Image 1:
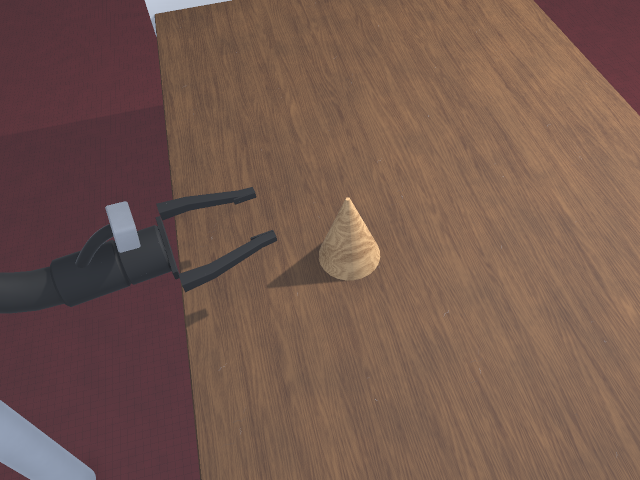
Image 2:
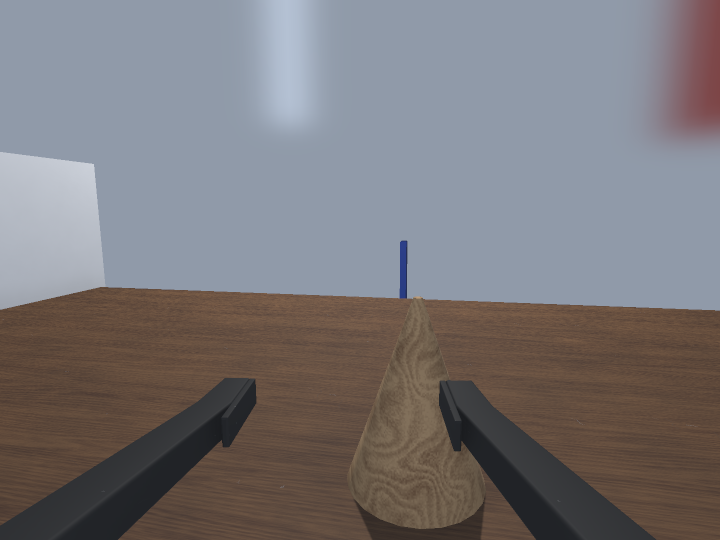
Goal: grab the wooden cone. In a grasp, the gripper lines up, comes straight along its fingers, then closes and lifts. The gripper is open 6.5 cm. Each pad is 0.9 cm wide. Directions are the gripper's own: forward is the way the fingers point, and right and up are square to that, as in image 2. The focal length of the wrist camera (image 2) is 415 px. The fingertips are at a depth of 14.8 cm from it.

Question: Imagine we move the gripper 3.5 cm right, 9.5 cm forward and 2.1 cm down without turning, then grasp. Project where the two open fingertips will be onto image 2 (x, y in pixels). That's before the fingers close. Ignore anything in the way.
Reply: (362, 355) and (473, 356)

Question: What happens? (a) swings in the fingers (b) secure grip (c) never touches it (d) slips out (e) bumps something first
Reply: b

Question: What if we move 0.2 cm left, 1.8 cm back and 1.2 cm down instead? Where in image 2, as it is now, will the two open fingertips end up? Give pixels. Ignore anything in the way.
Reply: (234, 448) and (439, 452)

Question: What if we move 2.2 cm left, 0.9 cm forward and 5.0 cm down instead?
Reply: (213, 498) and (377, 501)

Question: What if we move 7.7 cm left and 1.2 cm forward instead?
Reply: (69, 375) and (233, 377)

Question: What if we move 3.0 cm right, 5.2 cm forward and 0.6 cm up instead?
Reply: (349, 331) and (487, 332)

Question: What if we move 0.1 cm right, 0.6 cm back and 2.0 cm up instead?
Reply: (251, 341) and (447, 342)

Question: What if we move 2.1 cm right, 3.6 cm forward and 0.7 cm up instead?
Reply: (325, 340) and (474, 341)

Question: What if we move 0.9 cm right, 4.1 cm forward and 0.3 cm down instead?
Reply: (301, 358) and (445, 360)

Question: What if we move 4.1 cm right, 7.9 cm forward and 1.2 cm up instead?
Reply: (371, 307) and (493, 308)
